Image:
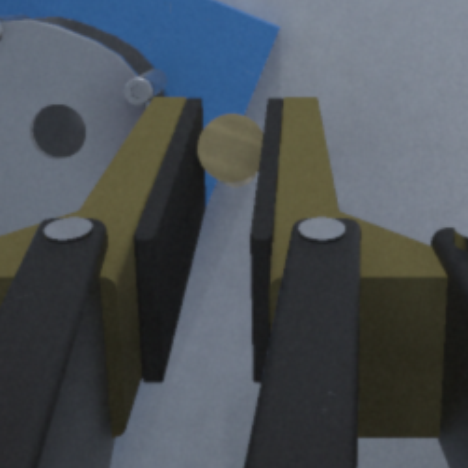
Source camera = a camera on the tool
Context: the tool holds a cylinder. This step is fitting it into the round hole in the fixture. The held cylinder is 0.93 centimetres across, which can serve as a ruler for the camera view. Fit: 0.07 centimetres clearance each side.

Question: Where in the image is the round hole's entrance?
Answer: [57, 132]

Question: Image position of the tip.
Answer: [235, 162]

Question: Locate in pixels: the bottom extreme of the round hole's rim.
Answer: [58, 159]

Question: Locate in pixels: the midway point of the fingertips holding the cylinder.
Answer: [236, 153]

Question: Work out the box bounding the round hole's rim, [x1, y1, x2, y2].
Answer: [29, 104, 86, 159]

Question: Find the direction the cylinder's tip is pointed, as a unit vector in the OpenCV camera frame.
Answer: [-0.07, 0.16, 0.99]

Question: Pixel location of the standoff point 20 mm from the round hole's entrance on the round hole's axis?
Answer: [25, 151]

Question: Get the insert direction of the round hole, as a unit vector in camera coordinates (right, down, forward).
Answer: [-0.01, -0.08, 1.00]

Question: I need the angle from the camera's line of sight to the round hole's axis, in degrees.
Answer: 18°

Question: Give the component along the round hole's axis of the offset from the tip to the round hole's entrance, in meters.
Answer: 0.0013 m

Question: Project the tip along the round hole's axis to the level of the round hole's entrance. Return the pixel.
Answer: [236, 161]

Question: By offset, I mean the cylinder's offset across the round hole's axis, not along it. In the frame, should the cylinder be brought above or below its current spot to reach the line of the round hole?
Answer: Above

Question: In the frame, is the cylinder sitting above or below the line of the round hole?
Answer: Below

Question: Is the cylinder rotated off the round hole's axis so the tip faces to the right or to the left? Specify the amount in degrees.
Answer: Left, 4°

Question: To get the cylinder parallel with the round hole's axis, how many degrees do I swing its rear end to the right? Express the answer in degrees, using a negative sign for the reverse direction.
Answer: -4

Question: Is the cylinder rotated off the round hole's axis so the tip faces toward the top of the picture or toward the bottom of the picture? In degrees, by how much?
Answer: Down, 13°

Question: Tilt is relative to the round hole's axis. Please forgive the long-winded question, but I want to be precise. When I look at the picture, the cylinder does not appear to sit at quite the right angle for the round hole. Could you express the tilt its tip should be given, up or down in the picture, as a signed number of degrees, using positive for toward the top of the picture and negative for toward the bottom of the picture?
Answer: +13°
